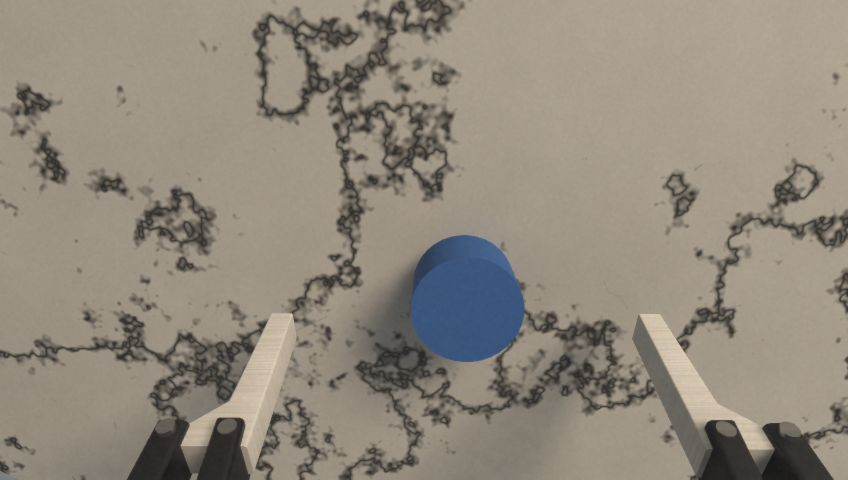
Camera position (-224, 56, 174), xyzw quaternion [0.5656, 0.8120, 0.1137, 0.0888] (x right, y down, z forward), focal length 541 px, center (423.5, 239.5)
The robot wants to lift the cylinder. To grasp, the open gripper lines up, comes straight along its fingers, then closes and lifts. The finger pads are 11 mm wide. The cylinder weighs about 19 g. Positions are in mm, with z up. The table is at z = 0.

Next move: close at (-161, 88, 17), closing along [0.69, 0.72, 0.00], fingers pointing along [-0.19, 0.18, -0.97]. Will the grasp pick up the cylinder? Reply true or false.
true
